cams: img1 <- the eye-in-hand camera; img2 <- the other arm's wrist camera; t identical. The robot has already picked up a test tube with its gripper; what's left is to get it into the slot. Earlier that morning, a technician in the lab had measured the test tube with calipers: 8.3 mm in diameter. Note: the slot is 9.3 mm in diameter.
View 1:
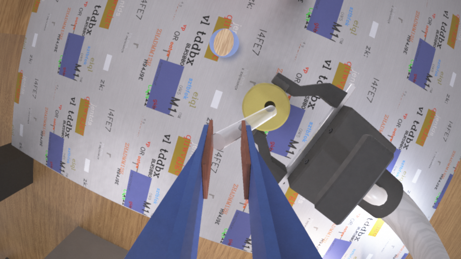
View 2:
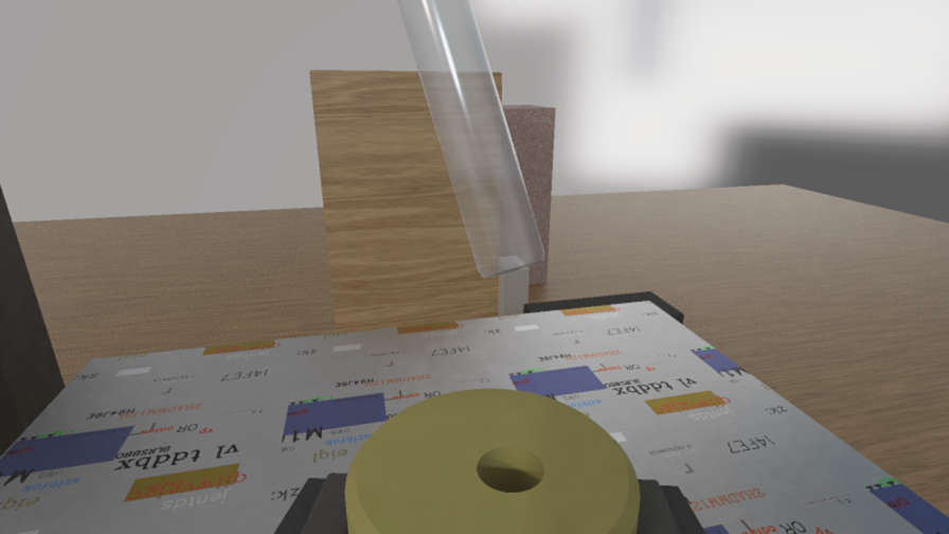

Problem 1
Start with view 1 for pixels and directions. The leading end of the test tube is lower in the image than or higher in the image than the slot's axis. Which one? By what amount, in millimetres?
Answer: 0 mm
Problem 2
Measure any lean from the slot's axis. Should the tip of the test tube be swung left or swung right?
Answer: It should be swung left.
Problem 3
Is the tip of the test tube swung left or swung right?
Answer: It's swung right.
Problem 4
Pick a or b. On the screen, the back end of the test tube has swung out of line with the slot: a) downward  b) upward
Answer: a
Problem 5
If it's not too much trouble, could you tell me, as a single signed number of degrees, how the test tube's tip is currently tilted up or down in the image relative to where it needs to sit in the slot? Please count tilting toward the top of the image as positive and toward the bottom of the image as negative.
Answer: +5°
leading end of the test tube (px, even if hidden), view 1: (271, 110)
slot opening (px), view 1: (269, 106)
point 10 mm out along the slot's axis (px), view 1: (270, 107)
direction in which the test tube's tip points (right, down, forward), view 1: [0.48, -0.26, 0.84]
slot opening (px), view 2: (510, 468)
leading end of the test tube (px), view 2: (513, 269)
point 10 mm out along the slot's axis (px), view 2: (512, 405)
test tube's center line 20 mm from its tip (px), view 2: (465, 108)
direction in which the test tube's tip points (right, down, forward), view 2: [0.29, 0.96, 0.03]
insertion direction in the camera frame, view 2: [0.00, 0.95, 0.31]
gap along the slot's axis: 29 mm
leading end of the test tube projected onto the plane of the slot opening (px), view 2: (508, 469)
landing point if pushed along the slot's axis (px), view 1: (269, 106)
